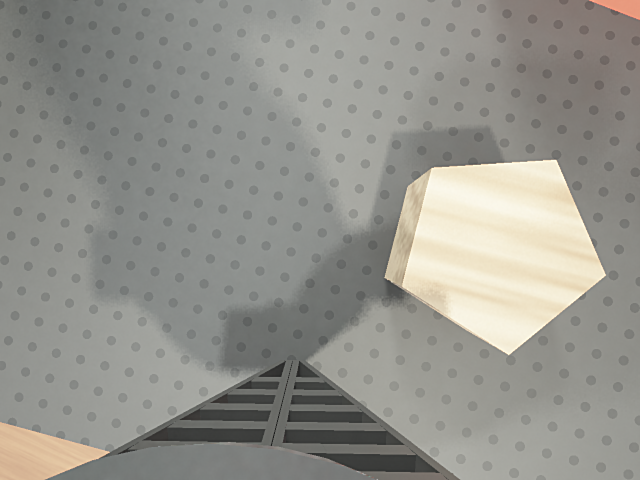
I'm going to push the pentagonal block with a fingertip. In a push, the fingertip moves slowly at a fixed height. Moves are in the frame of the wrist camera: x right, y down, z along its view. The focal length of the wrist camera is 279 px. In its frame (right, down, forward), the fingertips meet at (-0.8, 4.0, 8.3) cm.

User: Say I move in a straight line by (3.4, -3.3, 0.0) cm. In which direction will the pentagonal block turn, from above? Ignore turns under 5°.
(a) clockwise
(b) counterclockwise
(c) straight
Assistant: a
